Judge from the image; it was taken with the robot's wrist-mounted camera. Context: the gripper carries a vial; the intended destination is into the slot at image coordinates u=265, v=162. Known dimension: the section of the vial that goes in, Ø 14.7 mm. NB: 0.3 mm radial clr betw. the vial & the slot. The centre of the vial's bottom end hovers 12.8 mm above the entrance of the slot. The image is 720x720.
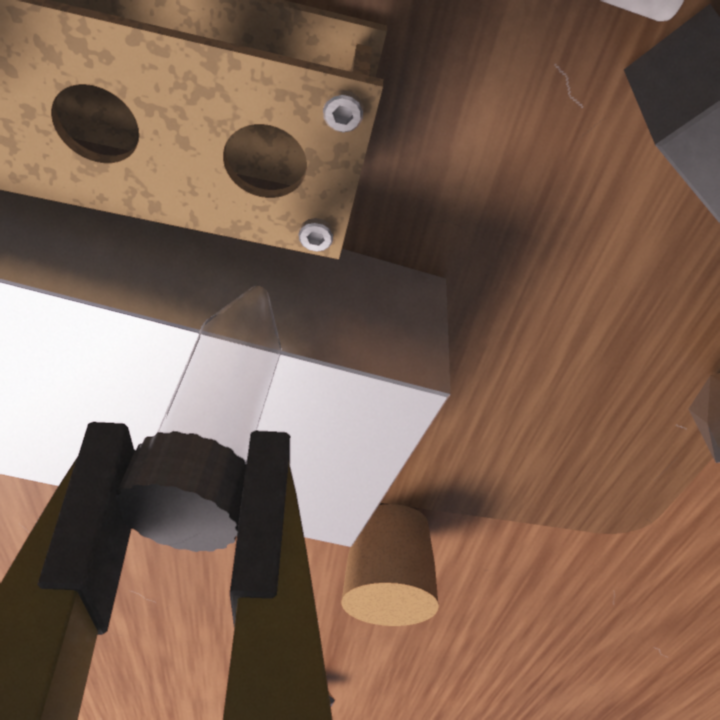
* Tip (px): [259, 293]
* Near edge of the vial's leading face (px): [260, 286]
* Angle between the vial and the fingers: 8°
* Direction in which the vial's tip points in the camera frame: [0.15, -0.72, 0.68]
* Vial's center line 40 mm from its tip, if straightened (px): [219, 469]
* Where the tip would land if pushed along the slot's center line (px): [268, 250]
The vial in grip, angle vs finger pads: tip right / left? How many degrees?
Right, 8°
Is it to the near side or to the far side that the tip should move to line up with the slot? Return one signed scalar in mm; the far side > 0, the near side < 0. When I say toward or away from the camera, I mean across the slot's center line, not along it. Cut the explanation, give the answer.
-20
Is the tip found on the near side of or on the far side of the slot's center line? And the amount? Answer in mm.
Far side, 20 mm
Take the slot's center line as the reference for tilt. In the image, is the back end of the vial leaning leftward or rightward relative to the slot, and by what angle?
Leftward, 5°
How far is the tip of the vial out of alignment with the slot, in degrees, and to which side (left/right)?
5 degrees, right
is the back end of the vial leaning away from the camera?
yes
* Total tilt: 6°
